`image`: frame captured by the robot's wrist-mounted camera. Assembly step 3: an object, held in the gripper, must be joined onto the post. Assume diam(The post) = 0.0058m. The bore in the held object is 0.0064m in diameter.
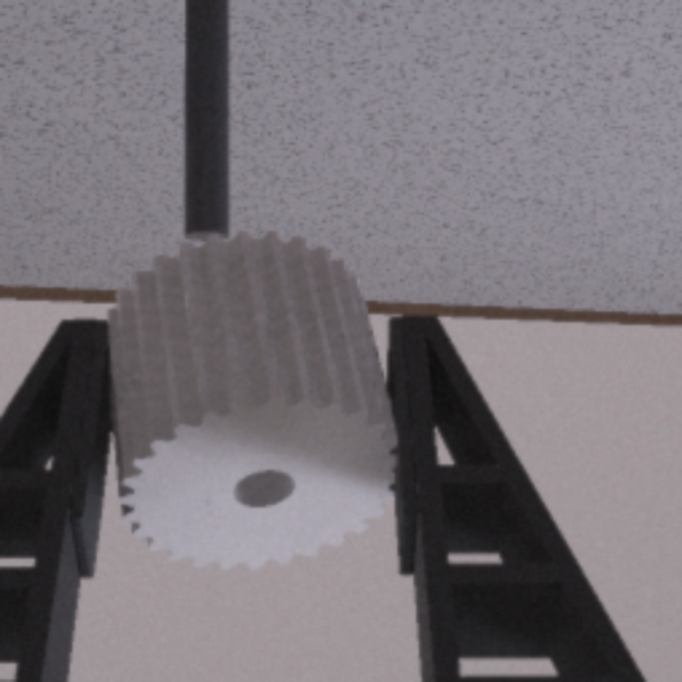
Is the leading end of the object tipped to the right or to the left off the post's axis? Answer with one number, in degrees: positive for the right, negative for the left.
-7
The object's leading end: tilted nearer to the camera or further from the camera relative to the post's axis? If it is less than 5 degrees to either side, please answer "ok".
further
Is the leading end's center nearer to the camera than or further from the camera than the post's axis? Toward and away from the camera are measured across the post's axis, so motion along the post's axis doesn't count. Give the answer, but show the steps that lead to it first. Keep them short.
Leading end at [235, 323], post at [206, 236]
Gap along the axis ≈ 13.6 mm
Pushed straight on, it lands at [235, 206]
Its miss has a component of 29.9 px nearer to the camera
Scale that way ≈ 1.74 px/mm
Offset = 29.9 / 1.74 = 17.2 mm
Answer: nearer
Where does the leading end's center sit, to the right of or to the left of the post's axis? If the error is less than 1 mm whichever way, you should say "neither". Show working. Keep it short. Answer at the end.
Leading end at [235, 323], post at [206, 236]
Gap along the axis ≈ 13.6 mm
Pushed straight on, it lands at [235, 206]
Its miss has a component of 28.9 px to the right
Scale that way ≈ 8.28 px/mm
Offset = 28.9 / 8.28 = 3.5 mm
Answer: right
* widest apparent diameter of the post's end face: 45 px
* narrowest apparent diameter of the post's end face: 9 px
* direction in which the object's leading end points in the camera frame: [-0.16, -0.70, 0.69]
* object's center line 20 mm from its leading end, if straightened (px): [236, 502]
